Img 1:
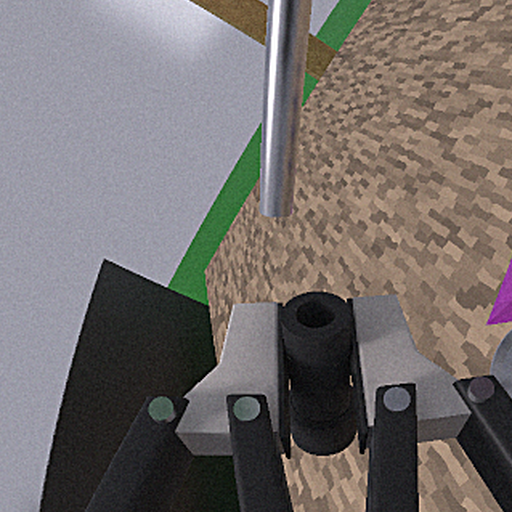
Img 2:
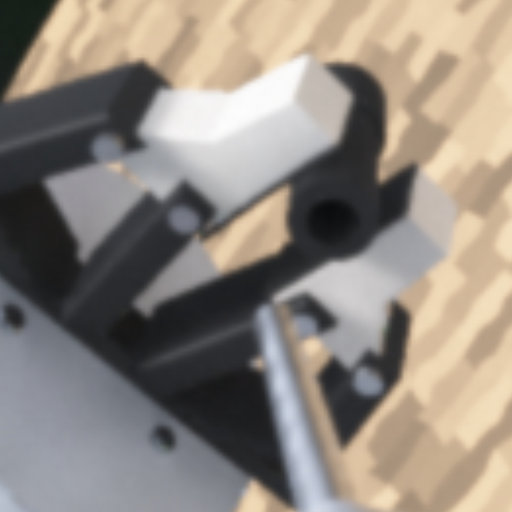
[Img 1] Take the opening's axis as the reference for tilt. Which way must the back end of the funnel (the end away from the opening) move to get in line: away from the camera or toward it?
Toward it
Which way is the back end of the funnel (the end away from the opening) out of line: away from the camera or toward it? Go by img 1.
Away from the camera
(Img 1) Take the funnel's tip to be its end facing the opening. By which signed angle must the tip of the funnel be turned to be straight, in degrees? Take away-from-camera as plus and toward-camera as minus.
+10°
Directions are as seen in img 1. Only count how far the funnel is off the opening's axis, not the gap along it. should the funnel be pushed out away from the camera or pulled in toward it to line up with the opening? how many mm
pushed out away from the camera, 4.0 mm
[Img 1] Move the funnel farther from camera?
Yes
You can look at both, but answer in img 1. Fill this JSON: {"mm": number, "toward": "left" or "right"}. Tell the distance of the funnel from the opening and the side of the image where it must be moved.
{"mm": 5.1, "toward": "right"}
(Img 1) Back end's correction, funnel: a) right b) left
b
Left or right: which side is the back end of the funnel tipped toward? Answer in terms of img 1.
Right
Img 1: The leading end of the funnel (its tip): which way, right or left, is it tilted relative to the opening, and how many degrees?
Left, 8°
